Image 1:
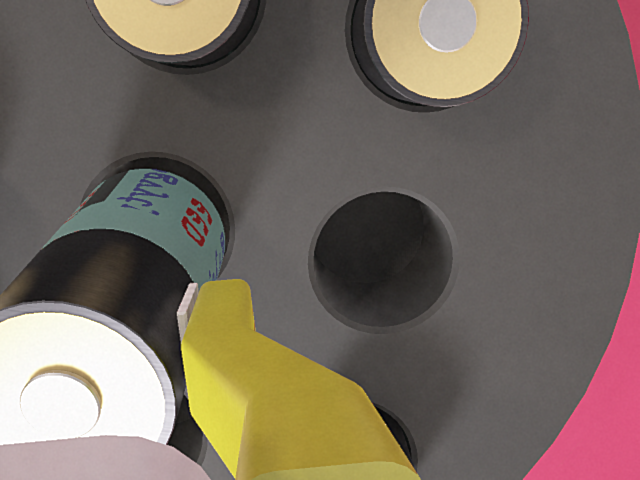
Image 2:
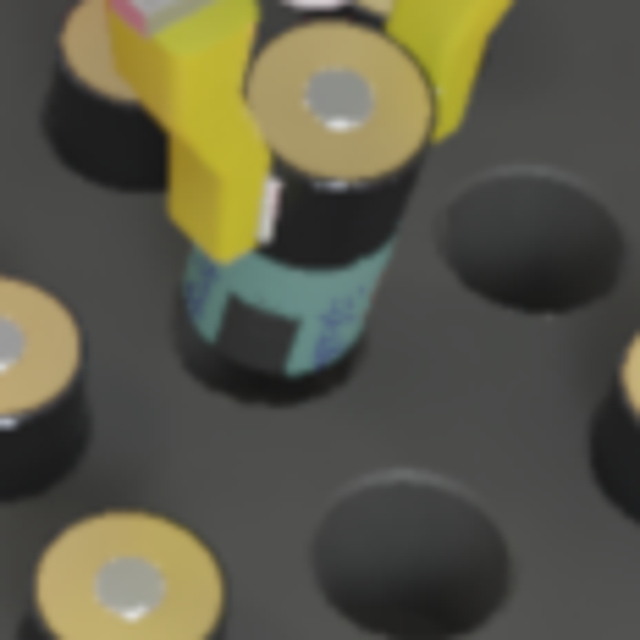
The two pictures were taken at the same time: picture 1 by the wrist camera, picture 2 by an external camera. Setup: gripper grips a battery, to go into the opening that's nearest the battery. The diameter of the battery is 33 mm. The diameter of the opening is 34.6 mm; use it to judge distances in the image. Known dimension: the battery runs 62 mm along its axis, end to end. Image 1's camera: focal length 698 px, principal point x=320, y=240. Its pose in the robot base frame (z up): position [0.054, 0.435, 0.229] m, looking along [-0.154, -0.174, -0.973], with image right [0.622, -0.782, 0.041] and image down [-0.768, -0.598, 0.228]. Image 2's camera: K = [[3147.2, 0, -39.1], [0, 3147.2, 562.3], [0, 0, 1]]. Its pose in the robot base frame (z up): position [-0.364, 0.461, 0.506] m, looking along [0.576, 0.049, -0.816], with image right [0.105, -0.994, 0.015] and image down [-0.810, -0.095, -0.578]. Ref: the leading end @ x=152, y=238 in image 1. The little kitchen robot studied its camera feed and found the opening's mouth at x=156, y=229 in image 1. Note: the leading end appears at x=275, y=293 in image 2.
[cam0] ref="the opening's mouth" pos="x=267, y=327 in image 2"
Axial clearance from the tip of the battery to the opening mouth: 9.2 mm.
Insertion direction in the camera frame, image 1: [-0.04, -0.23, 0.97]
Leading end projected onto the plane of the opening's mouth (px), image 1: x=159, y=229
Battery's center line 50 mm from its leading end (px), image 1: x=85, y=360
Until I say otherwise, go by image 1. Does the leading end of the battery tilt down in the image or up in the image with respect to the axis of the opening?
Up
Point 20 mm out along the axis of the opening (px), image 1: x=139, y=250
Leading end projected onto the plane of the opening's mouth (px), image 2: x=270, y=325
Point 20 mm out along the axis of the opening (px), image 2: x=278, y=255
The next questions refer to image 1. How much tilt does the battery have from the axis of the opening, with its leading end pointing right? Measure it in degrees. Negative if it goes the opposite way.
2.0
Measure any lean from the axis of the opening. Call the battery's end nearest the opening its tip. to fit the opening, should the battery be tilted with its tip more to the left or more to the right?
left
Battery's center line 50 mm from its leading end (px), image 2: x=326, y=138
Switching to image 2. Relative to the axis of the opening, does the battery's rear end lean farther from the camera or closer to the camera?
Closer
